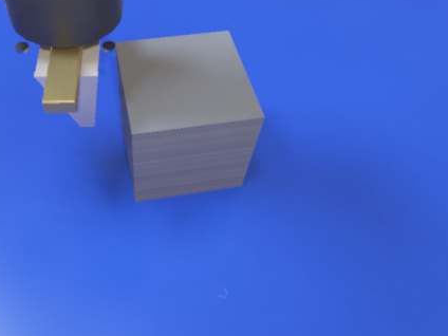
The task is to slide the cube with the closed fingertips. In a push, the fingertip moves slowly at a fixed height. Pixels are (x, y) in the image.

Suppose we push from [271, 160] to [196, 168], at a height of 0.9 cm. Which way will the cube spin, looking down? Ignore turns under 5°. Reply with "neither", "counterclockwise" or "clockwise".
clockwise
